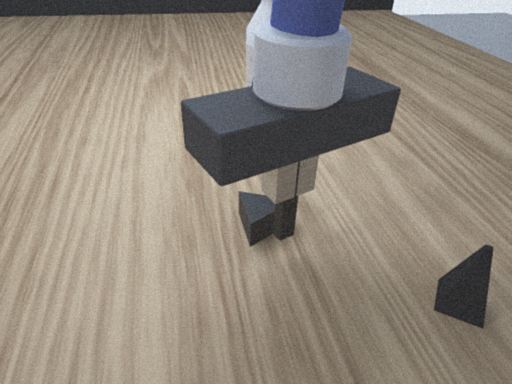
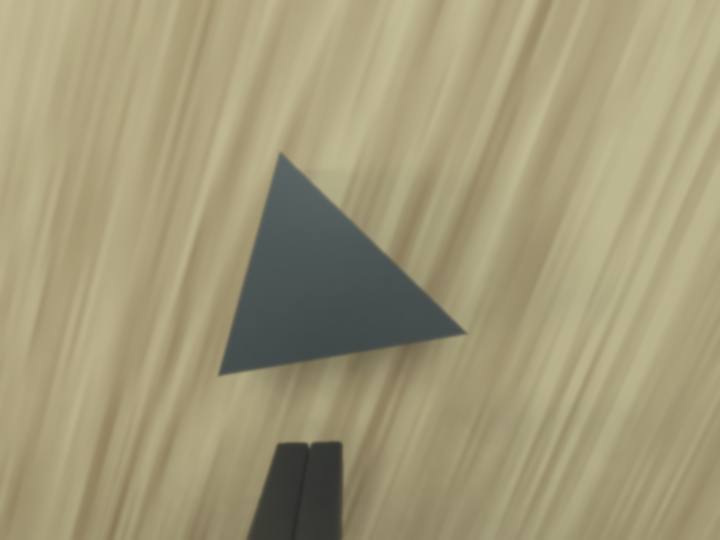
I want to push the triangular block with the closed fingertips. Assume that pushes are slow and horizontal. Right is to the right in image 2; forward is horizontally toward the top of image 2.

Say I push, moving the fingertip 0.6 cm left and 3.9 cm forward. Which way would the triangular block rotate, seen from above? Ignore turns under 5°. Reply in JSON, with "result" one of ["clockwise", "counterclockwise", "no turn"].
{"result": "clockwise"}

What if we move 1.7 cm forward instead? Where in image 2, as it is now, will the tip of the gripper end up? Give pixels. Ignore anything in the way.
(309, 391)

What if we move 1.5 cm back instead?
(311, 512)
